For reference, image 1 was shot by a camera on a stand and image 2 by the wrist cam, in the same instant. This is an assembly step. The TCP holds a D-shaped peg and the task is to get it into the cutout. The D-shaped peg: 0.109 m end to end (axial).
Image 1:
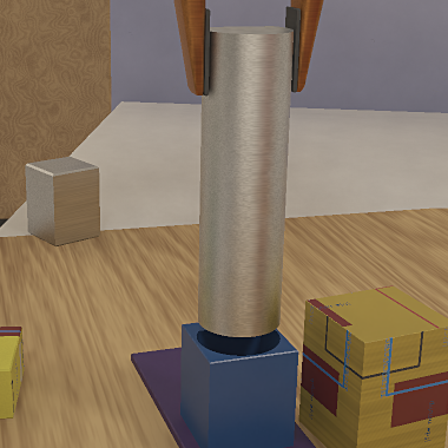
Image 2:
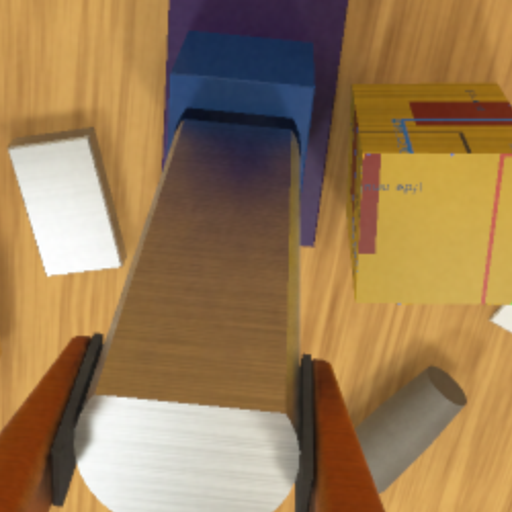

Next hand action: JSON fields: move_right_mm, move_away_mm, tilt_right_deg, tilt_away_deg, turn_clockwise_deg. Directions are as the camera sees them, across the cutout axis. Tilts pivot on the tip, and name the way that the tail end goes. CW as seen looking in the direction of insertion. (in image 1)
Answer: {"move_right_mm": 0.0, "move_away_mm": 0.0, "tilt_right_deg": 0, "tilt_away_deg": 0, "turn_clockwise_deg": 0}
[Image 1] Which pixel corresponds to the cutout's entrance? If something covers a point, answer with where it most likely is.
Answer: (238, 336)
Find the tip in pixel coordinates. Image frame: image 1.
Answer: (238, 319)
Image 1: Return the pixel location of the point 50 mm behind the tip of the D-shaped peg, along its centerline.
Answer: (243, 193)
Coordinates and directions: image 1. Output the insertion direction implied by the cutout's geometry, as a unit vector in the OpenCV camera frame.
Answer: [-0.02, 0.95, 0.30]
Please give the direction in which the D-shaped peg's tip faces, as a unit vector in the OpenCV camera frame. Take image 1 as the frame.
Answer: [-0.02, 0.95, 0.30]
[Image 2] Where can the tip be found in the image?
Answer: (234, 159)
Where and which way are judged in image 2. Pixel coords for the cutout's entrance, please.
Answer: (236, 148)
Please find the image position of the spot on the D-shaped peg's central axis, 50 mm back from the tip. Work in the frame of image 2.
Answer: (219, 256)
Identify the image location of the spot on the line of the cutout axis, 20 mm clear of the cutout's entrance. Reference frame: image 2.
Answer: (231, 180)
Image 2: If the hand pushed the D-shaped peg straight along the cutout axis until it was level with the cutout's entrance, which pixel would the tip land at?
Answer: (236, 148)
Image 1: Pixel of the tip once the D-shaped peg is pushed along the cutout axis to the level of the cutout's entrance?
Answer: (238, 336)
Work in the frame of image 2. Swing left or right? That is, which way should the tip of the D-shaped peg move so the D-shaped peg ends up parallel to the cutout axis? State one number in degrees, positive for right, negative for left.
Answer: 0.0
